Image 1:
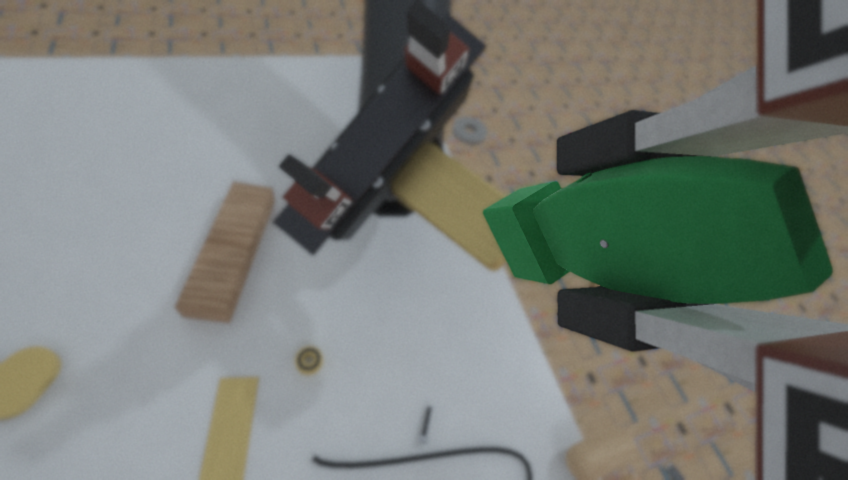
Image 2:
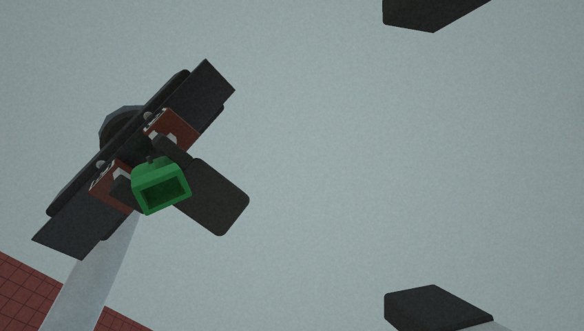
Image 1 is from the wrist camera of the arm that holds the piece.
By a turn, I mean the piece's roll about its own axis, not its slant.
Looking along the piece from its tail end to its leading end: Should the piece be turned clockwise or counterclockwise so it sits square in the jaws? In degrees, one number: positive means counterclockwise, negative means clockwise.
-28

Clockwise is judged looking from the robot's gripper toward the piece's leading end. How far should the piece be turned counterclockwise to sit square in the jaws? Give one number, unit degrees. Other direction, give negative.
-28

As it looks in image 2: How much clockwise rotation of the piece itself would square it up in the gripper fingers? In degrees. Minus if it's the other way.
-28

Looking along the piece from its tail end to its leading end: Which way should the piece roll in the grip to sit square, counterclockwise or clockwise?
Clockwise
